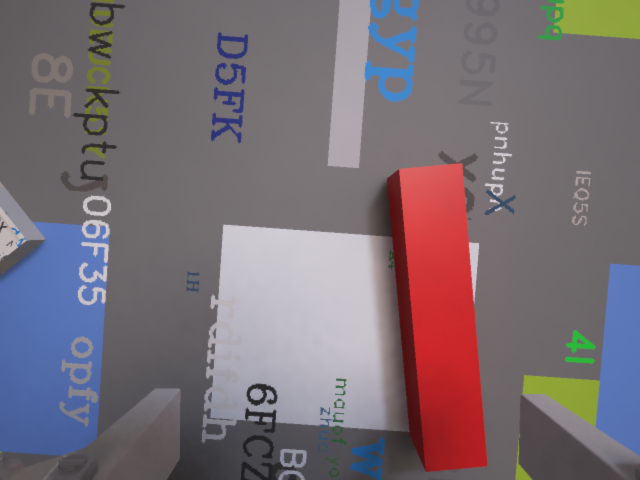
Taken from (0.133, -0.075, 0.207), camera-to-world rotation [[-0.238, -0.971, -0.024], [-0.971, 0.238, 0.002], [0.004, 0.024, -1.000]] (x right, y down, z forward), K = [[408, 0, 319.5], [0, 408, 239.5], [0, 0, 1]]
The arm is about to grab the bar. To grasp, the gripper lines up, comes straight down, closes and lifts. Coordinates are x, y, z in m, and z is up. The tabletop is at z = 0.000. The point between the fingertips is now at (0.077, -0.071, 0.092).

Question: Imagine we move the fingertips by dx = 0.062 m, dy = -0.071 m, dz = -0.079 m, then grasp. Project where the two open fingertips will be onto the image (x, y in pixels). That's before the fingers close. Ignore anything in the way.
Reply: (348, 184) and (551, 187)

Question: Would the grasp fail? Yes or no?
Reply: No

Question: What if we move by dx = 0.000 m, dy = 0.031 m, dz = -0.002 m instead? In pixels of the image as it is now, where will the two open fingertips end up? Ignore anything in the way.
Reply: (79, 446) and (414, 451)

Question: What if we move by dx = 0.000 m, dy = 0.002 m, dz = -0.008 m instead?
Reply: (183, 413) and (500, 418)

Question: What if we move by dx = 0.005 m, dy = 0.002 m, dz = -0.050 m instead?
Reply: (214, 355) and (452, 359)

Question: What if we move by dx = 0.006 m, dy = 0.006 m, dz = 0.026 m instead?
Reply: (108, 461) and (545, 467)

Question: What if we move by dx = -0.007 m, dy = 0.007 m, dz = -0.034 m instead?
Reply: (198, 403) and (460, 407)

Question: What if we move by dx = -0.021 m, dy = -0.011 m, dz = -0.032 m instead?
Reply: (252, 430) and (517, 434)

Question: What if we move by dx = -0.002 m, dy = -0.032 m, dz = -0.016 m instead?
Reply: (293, 384) and (592, 388)

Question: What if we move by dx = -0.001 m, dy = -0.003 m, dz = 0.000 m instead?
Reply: (190, 424) and (530, 429)
